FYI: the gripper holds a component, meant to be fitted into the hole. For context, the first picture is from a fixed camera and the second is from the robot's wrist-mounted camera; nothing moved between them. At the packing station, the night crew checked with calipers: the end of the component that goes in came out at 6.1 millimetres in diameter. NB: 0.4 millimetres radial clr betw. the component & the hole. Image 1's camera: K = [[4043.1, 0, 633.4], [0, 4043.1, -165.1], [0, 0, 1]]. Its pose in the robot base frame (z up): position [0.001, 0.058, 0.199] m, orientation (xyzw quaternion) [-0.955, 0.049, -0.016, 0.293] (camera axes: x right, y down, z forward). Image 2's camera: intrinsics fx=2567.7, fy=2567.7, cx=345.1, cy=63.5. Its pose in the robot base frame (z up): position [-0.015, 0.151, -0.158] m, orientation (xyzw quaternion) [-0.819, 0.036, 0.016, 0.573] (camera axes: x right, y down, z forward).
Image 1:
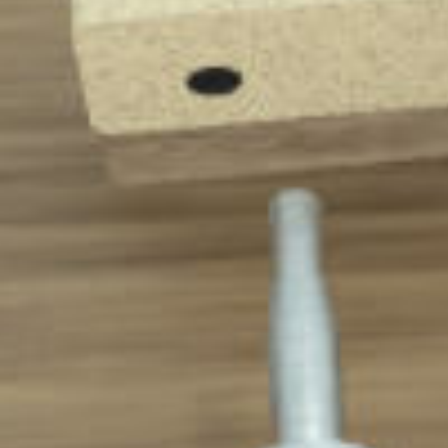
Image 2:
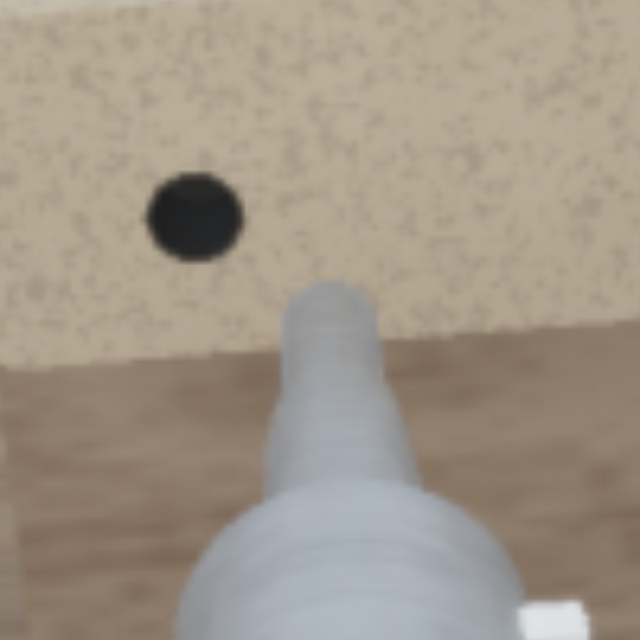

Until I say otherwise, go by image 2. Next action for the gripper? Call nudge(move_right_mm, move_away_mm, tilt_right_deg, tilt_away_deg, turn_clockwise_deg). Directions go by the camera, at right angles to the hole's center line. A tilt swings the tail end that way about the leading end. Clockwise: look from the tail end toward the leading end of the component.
nudge(-8.7, 0.1, 0, 0, 0)
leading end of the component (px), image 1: (293, 201)
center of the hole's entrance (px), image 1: (214, 81)
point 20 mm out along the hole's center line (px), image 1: (222, 224)
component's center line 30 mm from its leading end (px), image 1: (308, 426)
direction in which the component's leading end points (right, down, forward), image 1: [-0.10, -0.82, 0.56]
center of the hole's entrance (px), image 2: (195, 218)
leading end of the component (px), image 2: (328, 322)
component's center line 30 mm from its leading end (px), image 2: (347, 571)
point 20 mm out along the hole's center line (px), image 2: (190, 345)
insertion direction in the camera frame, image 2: [-0.04, -0.34, 0.94]
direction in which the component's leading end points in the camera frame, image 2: [-0.04, -0.34, 0.94]
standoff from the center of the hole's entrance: 18 mm
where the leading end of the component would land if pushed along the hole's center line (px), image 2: (320, 213)
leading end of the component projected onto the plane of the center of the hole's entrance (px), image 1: (285, 76)
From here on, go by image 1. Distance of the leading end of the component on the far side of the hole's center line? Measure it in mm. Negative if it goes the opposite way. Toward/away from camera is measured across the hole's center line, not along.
0
